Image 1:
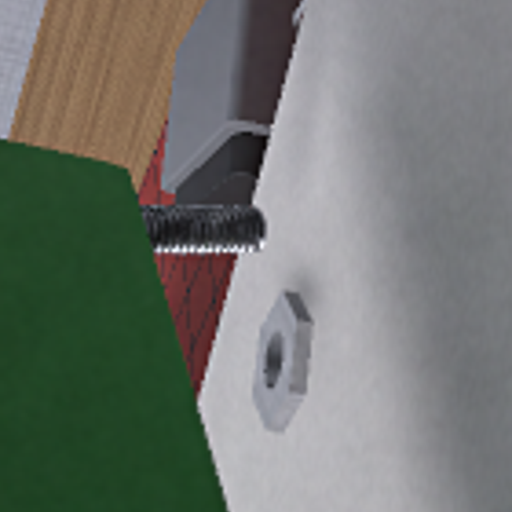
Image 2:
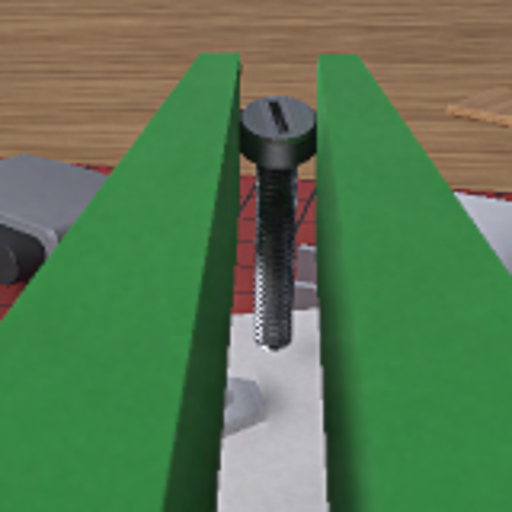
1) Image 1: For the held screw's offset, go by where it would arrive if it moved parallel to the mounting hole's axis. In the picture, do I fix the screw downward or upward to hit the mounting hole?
Fix it downward in the picture.
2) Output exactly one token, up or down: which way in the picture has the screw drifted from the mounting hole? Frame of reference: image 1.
up
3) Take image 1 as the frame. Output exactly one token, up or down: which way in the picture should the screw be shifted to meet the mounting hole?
down
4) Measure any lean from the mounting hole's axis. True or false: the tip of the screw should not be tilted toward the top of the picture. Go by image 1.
True
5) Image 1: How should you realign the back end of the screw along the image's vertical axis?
Tilt it up
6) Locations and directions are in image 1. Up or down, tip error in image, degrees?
Up 10°
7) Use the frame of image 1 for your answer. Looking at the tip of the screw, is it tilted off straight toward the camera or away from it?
Away
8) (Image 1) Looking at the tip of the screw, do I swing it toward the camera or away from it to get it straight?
Toward
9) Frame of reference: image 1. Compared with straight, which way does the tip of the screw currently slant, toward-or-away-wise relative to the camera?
Away from the camera
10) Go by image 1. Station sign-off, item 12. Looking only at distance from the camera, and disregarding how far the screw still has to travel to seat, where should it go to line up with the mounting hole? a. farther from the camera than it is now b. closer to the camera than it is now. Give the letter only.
b
